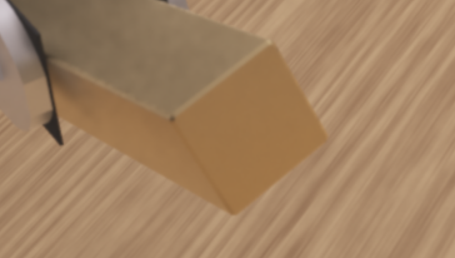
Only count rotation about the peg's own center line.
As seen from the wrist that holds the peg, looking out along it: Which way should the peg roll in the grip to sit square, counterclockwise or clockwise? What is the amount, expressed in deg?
Counterclockwise, 14 deg
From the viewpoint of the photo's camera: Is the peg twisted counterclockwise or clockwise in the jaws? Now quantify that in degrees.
Counterclockwise, 14 deg
